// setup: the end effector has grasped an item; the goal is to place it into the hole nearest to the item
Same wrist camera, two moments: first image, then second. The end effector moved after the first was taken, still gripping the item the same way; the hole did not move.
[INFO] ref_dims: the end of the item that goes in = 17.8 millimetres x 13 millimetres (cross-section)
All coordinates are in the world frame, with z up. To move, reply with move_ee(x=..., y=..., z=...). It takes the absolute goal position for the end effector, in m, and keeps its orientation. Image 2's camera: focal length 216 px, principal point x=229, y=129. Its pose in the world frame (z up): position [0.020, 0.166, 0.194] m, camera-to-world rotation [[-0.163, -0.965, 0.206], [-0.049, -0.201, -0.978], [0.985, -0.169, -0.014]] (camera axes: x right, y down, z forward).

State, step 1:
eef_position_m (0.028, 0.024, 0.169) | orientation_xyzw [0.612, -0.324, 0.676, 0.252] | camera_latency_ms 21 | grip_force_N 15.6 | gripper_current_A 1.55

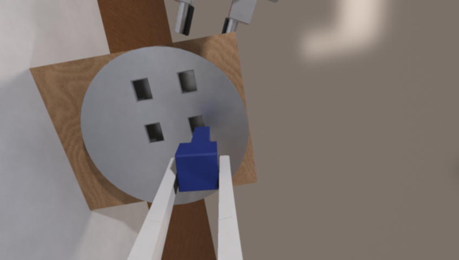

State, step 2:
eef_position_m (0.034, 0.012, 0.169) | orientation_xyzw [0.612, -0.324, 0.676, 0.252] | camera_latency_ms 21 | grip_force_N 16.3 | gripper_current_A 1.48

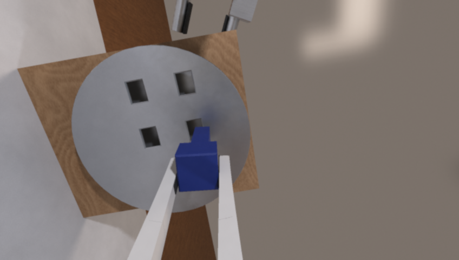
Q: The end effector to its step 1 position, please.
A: move_ee(x=0.028, y=0.024, z=0.169)
